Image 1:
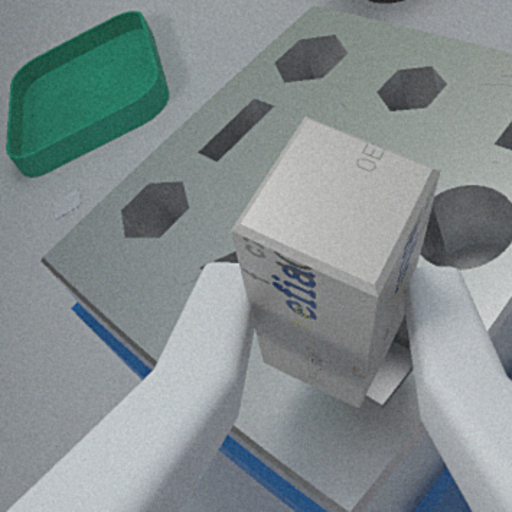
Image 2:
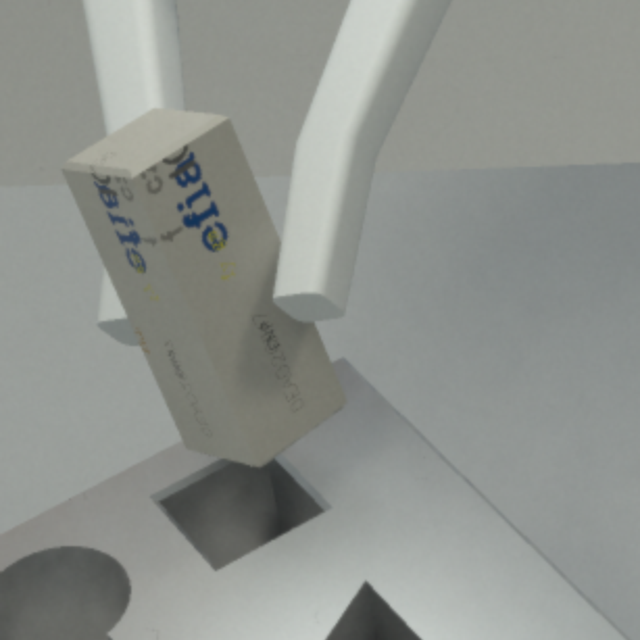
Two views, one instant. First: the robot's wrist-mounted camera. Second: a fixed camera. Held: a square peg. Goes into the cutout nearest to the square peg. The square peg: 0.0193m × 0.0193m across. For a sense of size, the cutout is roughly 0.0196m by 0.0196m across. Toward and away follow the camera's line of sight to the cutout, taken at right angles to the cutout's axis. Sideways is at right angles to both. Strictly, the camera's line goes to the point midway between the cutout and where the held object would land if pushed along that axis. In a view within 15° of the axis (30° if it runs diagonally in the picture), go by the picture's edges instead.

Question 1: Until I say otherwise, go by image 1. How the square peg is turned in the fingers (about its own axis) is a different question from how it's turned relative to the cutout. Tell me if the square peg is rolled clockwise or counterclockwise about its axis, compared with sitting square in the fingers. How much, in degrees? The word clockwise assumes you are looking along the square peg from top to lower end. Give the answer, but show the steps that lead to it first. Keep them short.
Across its lower end, its midline runs from (292, 323) to (377, 362)
Square in the fingers, that would run from (287, 341) to (381, 343)
So it's rolled about 25° clockwise
=> clockwise, 25°
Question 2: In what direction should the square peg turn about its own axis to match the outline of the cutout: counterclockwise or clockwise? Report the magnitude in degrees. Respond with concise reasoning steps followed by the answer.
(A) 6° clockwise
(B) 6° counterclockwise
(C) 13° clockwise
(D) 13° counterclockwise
Across its lower end, its midline runs from (292, 323) to (377, 362)
Matched to the cutout, that would run from (298, 315) to (371, 370)
So it's rolled about 13° counterclockwise
=> C
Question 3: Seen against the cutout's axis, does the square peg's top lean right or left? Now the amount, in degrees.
right, 11°
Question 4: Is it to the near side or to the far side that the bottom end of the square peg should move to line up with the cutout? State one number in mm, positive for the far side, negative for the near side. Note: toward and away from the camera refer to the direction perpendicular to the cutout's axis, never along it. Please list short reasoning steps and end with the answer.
Image 1: lower end at (334, 342), cutout at (373, 342)
Image 2: lower end at (268, 430), cutout at (240, 502)
Let g be the gap along the axis, d the offset away from image 1's camera, and s the offset to the right in image 1
s ≈ -6.6 mm
In image 1 it looks 3.2 mm out along the axis: 0.55 g + 0.84 d + 0.03 s = 3.2
In image 2 it looks 10.0 mm out along the axis: 0.72 g - 0.69 d + 0.06 s = 10.0
Solving: g = 11.3 mm, d = -3.3 mm
=> 3.3
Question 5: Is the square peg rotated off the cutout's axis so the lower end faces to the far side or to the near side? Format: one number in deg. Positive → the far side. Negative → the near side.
18
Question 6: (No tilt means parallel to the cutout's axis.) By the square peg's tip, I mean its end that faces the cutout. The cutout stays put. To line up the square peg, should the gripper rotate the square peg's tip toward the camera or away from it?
Rotate the tip 18° toward the camera.
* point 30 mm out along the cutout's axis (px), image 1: (329, 256)
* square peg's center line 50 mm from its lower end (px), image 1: (338, 208)
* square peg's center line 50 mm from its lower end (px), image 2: (149, 154)
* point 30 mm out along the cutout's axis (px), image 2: (208, 365)
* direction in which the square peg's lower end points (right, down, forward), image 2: [0.29, 0.86, 0.43]
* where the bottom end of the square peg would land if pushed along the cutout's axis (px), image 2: (279, 480)
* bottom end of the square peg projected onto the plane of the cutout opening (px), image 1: (351, 370)
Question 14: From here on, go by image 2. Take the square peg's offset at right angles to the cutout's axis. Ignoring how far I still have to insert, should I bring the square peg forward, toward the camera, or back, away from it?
I should bring it forward.
